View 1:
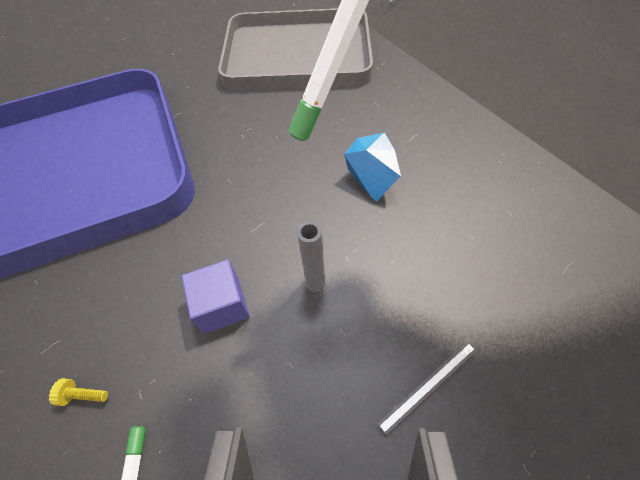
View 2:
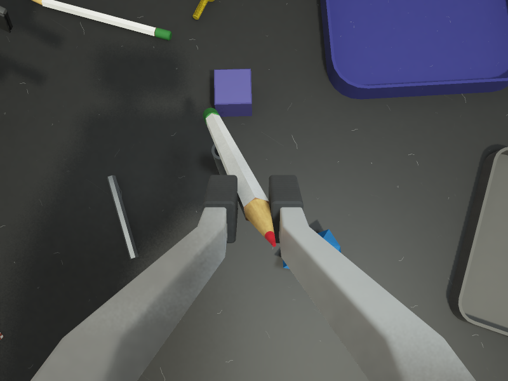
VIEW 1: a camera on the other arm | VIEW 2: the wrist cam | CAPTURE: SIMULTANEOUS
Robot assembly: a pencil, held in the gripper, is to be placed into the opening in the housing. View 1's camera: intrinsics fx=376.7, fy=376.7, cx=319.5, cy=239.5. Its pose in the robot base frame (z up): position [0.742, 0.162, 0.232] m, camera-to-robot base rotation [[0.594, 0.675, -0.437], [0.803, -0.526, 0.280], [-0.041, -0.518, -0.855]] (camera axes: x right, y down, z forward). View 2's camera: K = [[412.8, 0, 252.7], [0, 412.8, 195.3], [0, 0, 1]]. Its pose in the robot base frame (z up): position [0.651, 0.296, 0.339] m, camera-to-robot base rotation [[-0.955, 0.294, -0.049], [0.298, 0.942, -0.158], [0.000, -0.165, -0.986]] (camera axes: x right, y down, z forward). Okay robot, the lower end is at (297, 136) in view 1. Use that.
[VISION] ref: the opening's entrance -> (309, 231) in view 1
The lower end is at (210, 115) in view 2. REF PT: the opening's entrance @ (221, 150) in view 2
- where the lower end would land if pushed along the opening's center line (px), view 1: (309, 232)
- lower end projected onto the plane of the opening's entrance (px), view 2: (220, 150)
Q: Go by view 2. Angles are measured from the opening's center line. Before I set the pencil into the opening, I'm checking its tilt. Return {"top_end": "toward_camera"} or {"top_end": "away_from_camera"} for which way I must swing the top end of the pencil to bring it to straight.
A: {"top_end": "away_from_camera"}
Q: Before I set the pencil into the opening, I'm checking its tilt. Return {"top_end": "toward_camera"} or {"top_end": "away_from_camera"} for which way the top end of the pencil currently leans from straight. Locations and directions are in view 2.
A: {"top_end": "toward_camera"}
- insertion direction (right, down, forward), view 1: [0.04, 0.52, 0.85]
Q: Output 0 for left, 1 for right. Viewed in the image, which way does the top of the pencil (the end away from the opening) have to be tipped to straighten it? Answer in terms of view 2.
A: 0
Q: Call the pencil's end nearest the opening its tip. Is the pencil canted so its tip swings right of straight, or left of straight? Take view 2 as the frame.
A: Left
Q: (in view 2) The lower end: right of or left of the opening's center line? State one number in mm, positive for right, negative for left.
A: -0.4
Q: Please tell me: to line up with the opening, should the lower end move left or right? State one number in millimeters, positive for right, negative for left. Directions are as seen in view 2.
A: 0.4
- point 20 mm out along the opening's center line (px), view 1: (306, 209)
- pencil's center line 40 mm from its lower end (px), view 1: (344, 25)
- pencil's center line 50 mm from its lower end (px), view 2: (223, 140)
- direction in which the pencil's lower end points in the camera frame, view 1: [-0.41, 0.75, 0.53]
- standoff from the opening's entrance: 67.1 mm
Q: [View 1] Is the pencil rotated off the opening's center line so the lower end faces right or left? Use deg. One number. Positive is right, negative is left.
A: -29
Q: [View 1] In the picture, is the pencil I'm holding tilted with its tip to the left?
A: Yes
